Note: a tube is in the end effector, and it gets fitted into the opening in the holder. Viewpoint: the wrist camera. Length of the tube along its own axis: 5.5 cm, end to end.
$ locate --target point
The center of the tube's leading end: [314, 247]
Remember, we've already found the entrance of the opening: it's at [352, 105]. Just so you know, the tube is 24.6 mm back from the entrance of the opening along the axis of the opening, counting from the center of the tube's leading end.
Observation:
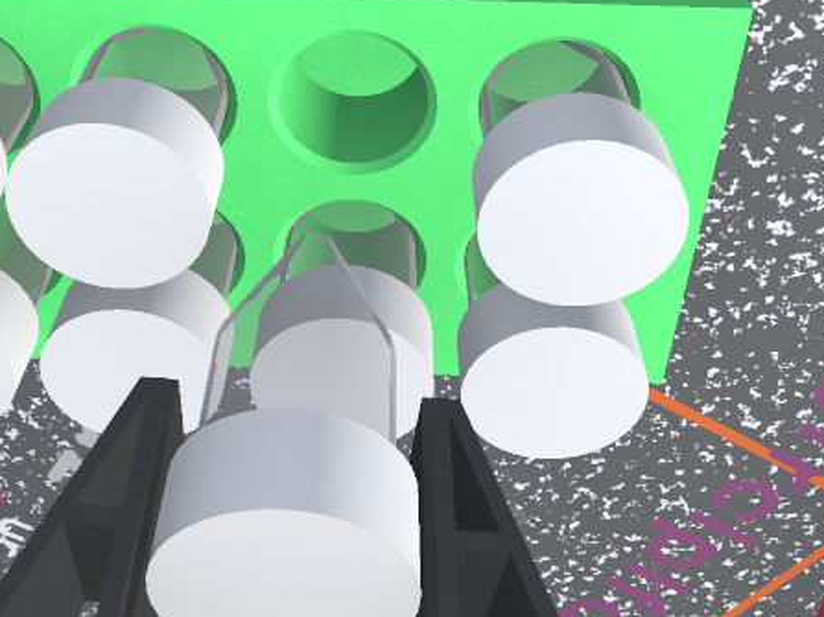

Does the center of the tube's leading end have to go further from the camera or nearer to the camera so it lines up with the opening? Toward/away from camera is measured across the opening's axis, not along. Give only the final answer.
nearer
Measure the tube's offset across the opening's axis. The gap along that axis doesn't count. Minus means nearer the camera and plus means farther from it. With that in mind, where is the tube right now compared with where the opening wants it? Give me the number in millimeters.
+10.9 mm
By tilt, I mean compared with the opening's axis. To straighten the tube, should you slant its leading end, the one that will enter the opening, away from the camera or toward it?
away
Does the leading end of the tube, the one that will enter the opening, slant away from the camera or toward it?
toward
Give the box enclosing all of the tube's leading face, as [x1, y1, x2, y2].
[294, 232, 334, 262]
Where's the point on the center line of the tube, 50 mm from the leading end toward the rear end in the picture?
[287, 547]
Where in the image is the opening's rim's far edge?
[346, 167]
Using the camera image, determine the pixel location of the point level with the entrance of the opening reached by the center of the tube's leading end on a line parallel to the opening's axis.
[325, 157]
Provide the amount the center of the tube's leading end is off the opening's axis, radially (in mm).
11.6 mm
